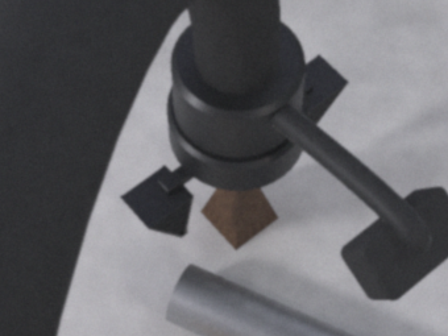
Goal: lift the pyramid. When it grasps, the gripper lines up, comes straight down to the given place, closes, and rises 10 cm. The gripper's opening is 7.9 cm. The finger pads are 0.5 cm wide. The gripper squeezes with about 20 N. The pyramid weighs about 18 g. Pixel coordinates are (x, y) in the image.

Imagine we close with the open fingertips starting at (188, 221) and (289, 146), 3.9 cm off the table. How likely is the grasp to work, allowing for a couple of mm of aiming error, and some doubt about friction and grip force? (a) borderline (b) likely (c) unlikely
b
